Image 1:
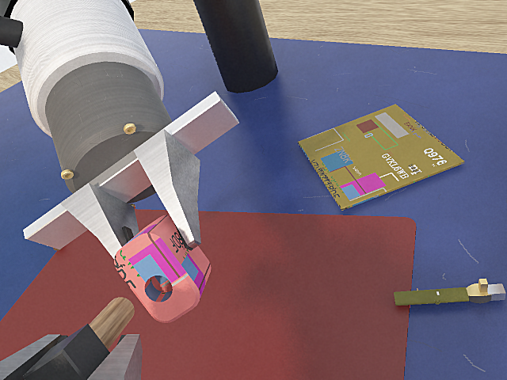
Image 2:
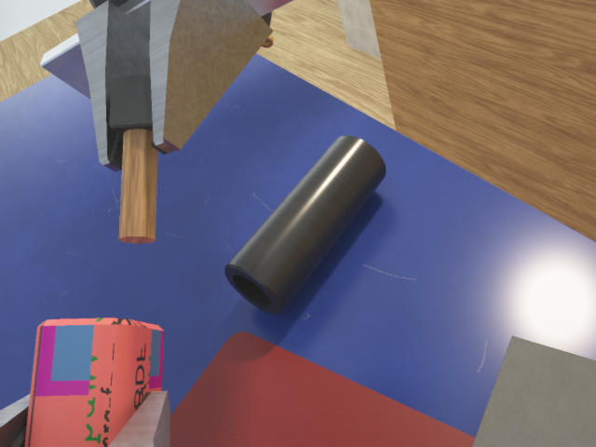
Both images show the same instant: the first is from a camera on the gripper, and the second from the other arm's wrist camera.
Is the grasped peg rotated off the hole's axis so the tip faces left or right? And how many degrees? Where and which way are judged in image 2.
right, 1 degree

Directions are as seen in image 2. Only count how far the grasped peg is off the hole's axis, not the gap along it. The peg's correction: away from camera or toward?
Away from the camera.

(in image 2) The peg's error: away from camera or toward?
Toward the camera.
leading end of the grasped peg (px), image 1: [121, 310]
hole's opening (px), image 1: [158, 288]
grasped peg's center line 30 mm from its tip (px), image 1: [80, 357]
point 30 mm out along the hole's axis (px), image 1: [133, 327]
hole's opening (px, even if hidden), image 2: [117, 324]
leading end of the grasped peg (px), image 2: [137, 240]
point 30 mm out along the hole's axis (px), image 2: [125, 207]
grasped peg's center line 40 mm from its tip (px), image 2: [142, 92]
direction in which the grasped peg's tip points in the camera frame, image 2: [0.04, 0.97, -0.23]
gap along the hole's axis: 20.1 mm
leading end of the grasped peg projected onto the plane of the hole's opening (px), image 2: [132, 322]
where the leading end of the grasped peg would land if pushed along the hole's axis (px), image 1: [139, 286]

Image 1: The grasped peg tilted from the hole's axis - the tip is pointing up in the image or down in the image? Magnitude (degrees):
down, 2 degrees

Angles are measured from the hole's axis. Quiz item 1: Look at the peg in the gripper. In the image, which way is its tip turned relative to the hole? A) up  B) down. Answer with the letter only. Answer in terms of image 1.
B

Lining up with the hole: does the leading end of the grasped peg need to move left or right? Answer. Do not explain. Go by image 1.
right

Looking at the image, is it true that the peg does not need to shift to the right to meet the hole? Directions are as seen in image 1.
No
